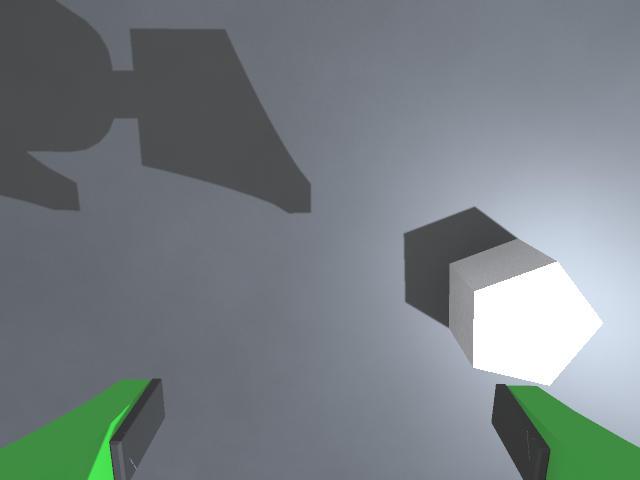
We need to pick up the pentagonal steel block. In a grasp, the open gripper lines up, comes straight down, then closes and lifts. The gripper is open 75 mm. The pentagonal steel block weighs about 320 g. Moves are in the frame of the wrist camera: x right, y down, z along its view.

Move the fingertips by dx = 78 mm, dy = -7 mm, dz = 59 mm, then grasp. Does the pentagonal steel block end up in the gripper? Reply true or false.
true

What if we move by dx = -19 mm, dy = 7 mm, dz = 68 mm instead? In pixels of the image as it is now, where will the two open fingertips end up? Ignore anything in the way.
(175, 354) and (372, 357)

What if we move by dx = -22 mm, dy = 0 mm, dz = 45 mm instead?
(143, 349) and (371, 352)
